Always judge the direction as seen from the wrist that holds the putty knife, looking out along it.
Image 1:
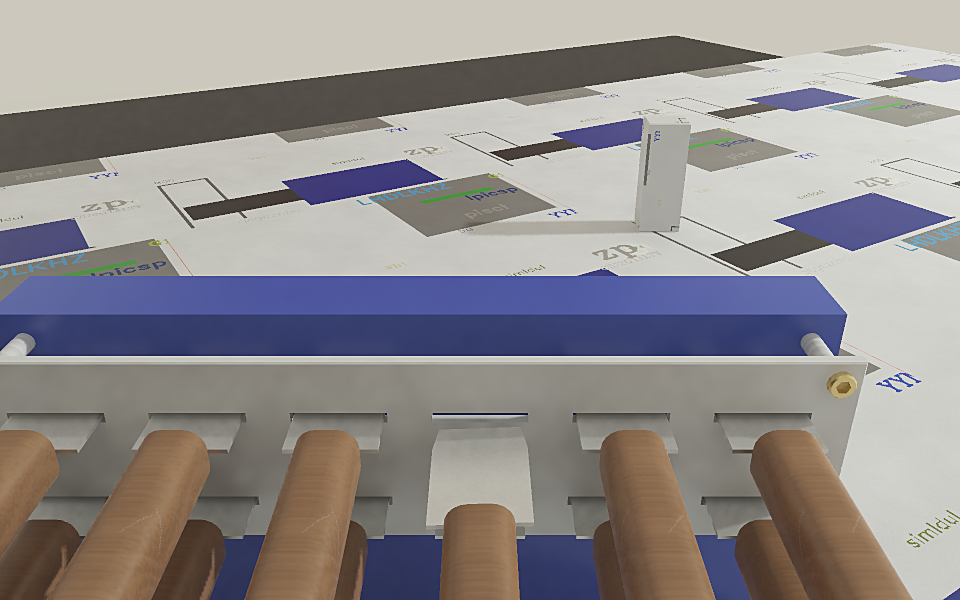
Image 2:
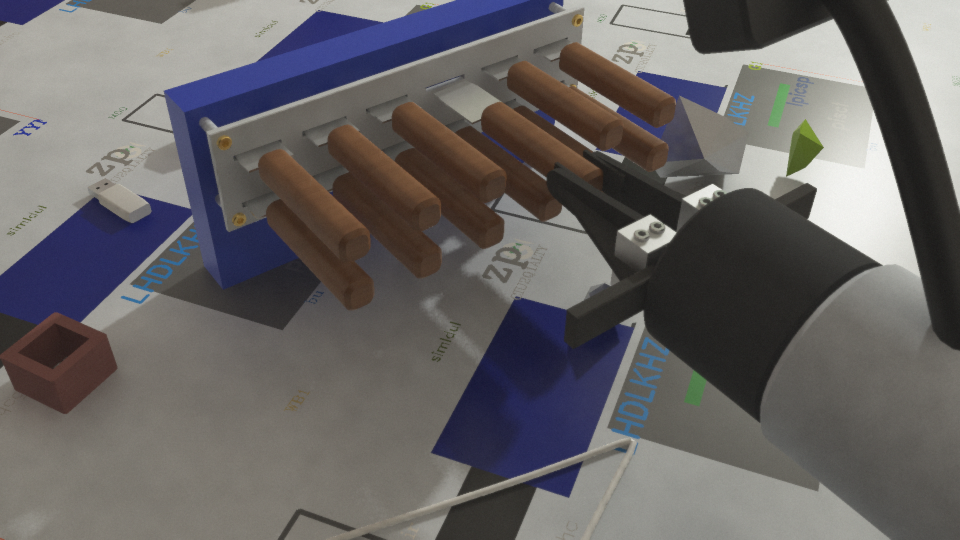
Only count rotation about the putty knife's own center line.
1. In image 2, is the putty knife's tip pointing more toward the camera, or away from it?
Away
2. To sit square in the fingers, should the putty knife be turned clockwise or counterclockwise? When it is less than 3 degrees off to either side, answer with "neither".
neither
